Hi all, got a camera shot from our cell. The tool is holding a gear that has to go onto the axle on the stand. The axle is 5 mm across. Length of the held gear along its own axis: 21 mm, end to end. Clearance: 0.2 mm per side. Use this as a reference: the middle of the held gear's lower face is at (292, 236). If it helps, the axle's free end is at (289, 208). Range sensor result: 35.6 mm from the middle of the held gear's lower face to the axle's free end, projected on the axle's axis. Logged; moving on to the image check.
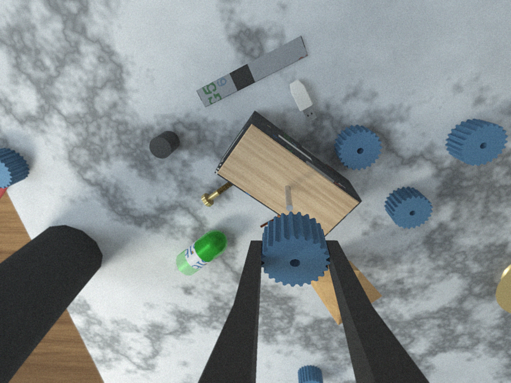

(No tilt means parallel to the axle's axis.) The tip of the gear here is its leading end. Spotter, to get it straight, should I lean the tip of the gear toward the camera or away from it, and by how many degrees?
Away from the camera, 3.7°
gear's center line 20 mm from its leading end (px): (294, 261)
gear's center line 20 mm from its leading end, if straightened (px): (295, 259)
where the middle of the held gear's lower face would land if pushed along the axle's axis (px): (289, 207)
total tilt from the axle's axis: 3.8°
